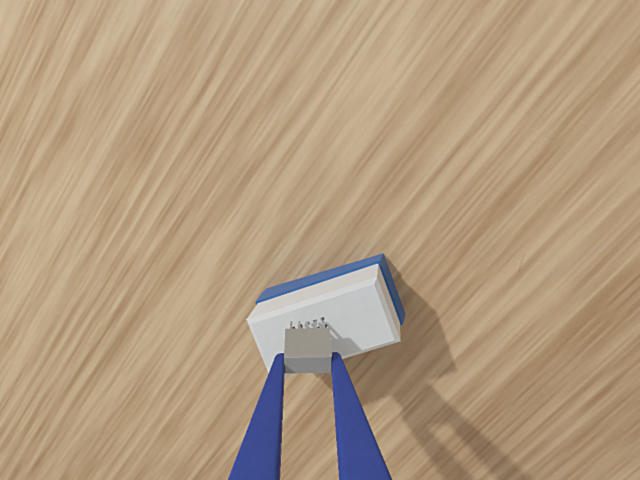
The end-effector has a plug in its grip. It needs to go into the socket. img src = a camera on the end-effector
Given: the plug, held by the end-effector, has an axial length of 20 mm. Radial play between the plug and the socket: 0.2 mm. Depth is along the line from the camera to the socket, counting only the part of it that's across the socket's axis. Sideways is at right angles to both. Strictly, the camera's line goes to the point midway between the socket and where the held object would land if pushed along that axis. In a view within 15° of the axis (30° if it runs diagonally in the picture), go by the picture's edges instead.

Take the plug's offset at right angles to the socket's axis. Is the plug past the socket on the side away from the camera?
No

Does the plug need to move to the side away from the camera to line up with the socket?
Yes

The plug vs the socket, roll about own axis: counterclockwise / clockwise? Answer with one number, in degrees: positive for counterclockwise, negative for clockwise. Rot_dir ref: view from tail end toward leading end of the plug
-21

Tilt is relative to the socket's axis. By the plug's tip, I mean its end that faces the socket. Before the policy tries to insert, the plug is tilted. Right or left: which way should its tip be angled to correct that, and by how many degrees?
Right, 12 degrees

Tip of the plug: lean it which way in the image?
Right

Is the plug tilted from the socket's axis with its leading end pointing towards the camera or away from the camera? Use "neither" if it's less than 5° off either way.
towards

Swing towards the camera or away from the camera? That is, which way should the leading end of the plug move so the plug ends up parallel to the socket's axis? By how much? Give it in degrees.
10° away
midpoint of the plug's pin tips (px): (307, 325)
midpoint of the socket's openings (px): (309, 327)
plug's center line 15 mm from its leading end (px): (307, 353)
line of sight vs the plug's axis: 34°
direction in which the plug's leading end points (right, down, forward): [-0.03, -0.43, 0.90]
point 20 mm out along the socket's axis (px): (300, 352)
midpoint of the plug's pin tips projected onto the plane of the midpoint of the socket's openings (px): (308, 323)
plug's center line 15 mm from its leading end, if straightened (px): (300, 343)
